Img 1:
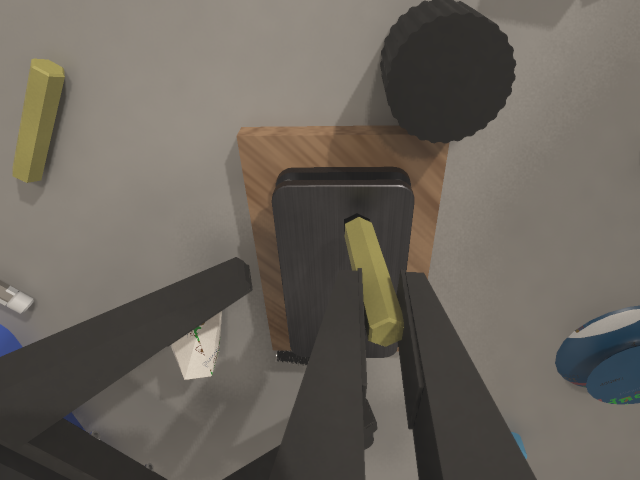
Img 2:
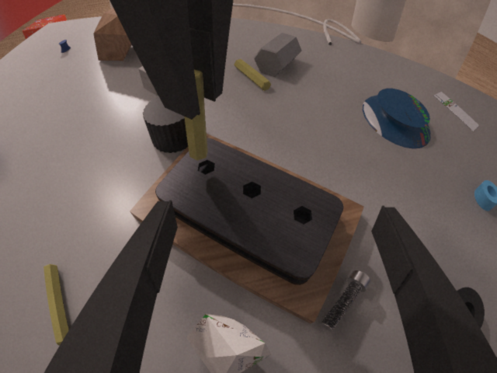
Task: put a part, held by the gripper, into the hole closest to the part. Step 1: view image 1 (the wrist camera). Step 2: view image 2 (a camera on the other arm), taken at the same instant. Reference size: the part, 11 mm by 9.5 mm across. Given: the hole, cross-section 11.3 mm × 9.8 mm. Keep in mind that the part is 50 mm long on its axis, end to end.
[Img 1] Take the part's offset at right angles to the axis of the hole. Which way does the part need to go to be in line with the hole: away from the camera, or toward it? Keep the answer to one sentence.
It needs to go away from the camera.

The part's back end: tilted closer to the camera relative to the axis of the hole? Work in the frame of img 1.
Yes

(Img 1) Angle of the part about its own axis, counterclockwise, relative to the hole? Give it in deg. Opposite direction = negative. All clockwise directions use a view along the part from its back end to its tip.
-2

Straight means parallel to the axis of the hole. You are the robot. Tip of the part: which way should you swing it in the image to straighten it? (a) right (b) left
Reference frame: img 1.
a

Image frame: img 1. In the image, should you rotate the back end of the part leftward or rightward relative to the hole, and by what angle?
Leftward, 8°
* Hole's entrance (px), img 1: (356, 225)
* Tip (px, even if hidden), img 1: (357, 228)
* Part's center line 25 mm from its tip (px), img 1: (370, 272)
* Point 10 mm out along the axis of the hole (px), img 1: (357, 241)
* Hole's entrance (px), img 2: (206, 167)
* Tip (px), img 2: (198, 154)
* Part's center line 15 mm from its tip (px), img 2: (196, 134)
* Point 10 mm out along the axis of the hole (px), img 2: (204, 155)
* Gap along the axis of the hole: 8.2 mm
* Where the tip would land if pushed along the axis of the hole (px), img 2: (200, 164)
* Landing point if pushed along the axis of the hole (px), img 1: (357, 216)

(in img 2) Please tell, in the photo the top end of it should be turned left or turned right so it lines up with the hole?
left

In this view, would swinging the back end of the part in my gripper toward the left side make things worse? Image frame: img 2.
No
